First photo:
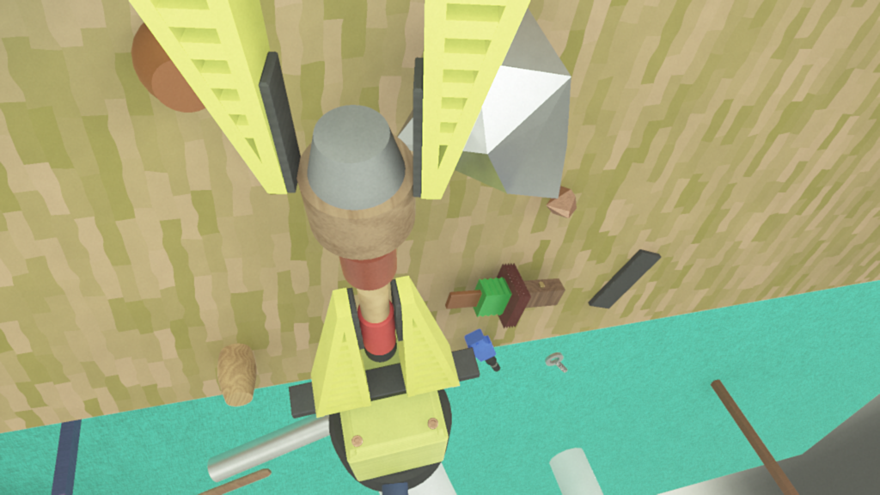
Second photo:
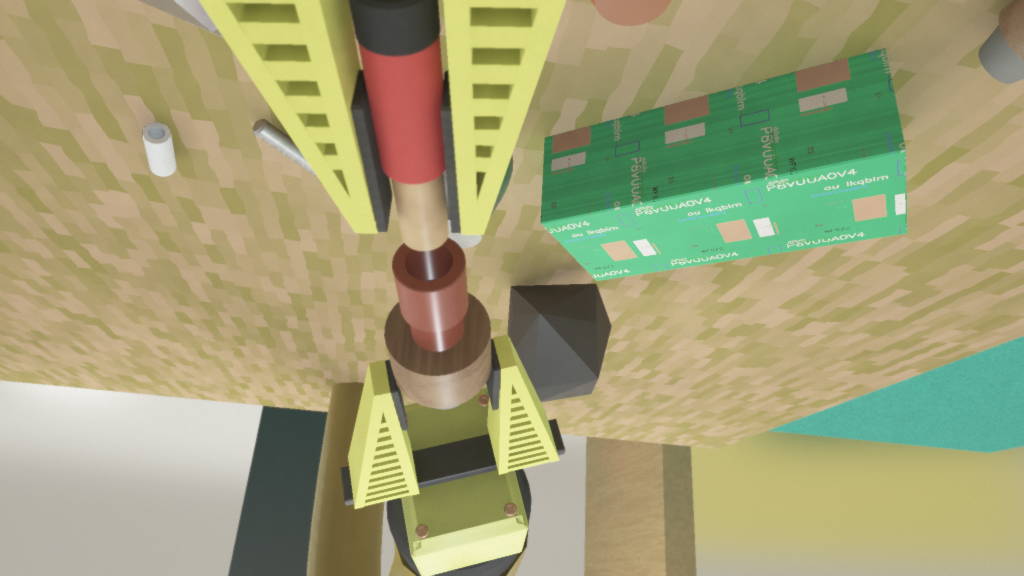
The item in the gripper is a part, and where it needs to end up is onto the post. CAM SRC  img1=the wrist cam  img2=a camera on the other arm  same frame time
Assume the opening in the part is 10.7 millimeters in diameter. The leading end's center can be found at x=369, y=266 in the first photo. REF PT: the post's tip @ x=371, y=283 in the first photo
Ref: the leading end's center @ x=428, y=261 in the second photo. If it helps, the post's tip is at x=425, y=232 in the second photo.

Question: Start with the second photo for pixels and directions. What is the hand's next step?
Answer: It's lined up and straight, so push it straight on.
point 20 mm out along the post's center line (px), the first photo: x=367, y=251
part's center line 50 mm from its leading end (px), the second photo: x=443, y=368
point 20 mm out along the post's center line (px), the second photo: x=432, y=287
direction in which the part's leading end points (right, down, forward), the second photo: [0.02, -0.57, -0.82]
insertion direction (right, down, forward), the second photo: [0.02, -0.58, -0.82]
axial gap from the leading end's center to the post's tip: 10.4 mm
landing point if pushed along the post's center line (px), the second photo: x=424, y=231
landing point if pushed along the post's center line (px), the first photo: x=371, y=282
